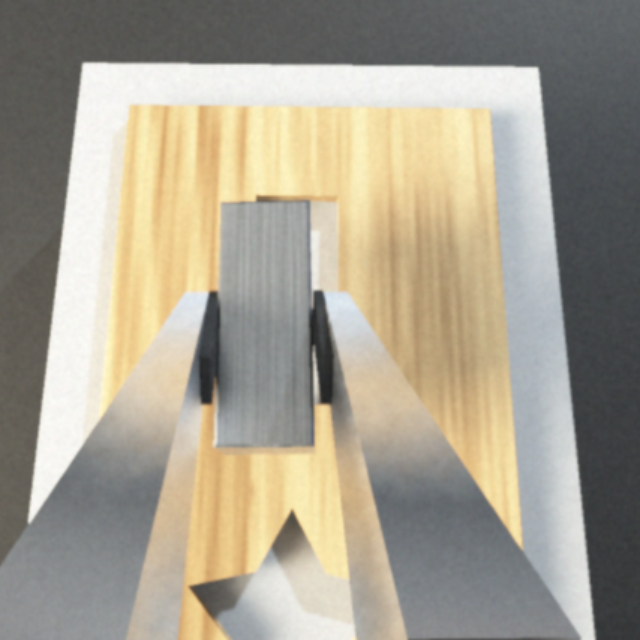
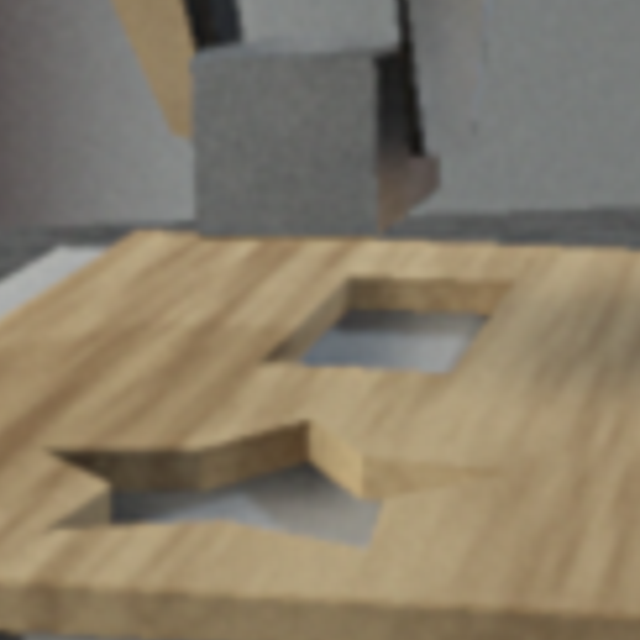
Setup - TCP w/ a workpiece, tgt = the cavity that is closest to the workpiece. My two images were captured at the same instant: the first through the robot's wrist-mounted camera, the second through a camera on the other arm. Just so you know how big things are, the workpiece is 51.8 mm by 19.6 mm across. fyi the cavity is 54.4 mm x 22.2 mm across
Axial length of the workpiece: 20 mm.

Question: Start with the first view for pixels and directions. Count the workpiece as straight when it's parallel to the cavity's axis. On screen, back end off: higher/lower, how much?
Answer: Higher, 3°
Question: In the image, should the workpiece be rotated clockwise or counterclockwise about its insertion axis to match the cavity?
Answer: clockwise
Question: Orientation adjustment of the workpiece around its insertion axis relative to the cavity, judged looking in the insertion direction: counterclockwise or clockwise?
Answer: clockwise
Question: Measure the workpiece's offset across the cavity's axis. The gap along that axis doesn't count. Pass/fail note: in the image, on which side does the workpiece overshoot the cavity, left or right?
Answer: Left
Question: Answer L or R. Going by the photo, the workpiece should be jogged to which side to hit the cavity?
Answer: R
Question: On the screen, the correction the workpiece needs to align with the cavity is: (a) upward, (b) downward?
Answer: (a) upward
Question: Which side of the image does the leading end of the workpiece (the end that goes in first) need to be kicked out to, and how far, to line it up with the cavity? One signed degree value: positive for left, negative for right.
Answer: 2°
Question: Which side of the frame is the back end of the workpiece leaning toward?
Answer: Left
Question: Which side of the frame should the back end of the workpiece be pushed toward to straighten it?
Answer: Right
